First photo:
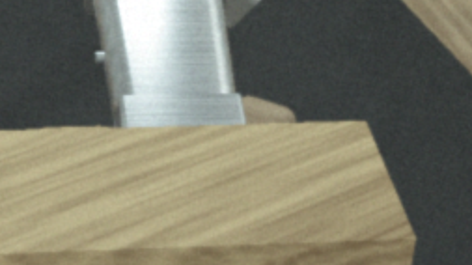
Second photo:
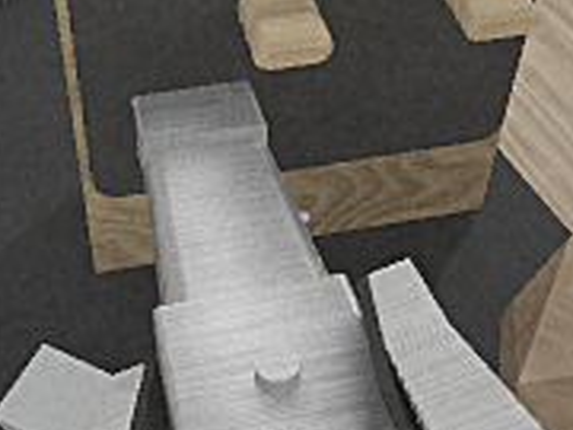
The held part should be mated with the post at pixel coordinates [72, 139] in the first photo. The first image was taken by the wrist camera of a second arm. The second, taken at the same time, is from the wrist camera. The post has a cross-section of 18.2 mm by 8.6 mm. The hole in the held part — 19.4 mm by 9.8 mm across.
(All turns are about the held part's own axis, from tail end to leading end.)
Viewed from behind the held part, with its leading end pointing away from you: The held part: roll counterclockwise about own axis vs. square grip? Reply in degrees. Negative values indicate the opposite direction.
-20.5
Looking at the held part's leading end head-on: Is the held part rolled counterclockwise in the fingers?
Yes
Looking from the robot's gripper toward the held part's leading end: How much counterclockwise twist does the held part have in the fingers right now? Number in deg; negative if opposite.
-20.5
